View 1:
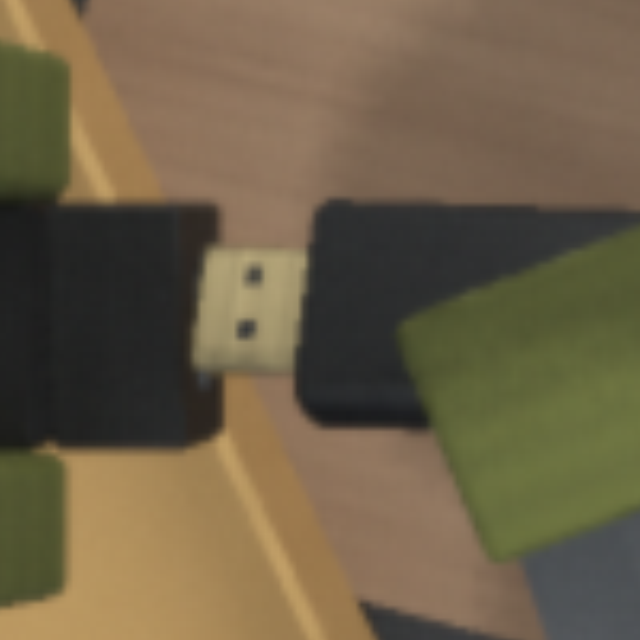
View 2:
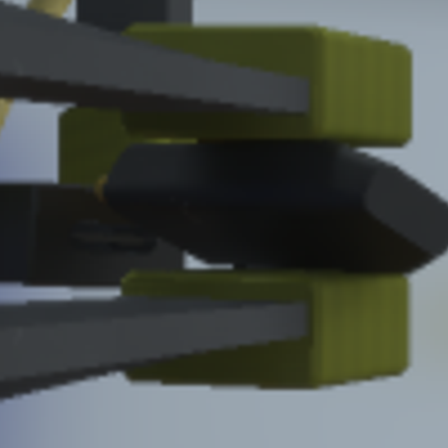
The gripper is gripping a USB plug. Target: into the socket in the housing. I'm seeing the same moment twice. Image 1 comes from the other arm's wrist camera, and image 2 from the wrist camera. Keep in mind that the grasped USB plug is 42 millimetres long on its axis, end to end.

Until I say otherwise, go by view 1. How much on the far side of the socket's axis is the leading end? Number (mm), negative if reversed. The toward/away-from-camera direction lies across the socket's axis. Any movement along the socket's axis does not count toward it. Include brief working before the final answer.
View 1: leading end at [201, 308], socket at [202, 323]
View 2: leading end at [132, 205], socket at [113, 238]
Let g be the gap along the axis, d the offset away from view 1's camera, and s the offset downward in view 1
s ≈ -1.0 mm
In view 1 it looks -0.1 mm out along the axis: 0.96 g + 0.27 d = -0.1
In view 2 it looks -3.3 mm across the axis (down is positive): 1.0 d - 0.08 s = -3.3
Solving: g = 0.8 mm, d = -3.4 mm
Answer: -3.4
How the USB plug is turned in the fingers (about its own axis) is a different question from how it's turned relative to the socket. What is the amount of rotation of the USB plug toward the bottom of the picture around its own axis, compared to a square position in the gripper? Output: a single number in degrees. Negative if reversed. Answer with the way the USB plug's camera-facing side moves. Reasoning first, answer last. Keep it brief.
Across its leading end, its midline runs from [192, 370] to [209, 247]
Square in the fingers, that would run from [201, 373] to [200, 242]
So it's rolled about 29° toward the top of the picture
Answer: -29
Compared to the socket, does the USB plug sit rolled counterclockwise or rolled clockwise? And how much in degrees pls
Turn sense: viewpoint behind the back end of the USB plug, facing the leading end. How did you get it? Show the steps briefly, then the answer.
Across its leading end, its midline runs from [192, 370] to [209, 247]
Matched to the socket, that would run from [200, 374] to [202, 242]
So it's rolled about 25° clockwise
Answer: clockwise, 25°
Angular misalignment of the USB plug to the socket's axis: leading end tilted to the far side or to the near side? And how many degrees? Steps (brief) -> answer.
Leading end at [201, 308]
10 mm back along its center line: [361, 314]
If it were straight, that would be at [361, 309]
The difference has a component of 0.1 px to the far side
At about 3.48 px/mm, that's 0.1 / 3.48 = 0.0 mm
Its back end leans asin(0.0 / 10) = 0° that way
Answer: 0°
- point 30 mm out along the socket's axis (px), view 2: [315, 247]
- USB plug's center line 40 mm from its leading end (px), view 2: [401, 210]
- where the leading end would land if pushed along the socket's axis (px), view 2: [127, 204]
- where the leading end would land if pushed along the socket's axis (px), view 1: [187, 308]
